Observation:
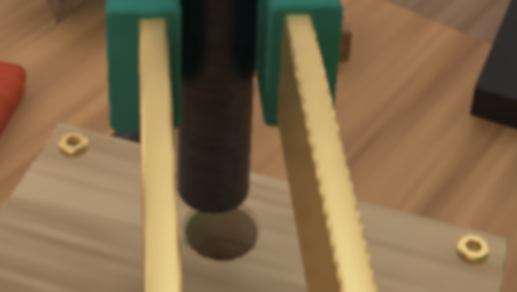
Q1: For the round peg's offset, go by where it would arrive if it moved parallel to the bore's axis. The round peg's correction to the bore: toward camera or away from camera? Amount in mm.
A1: Away from camera, 0.8 mm.
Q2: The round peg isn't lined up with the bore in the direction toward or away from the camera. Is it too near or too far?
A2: Too near
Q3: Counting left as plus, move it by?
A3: -1.6 mm
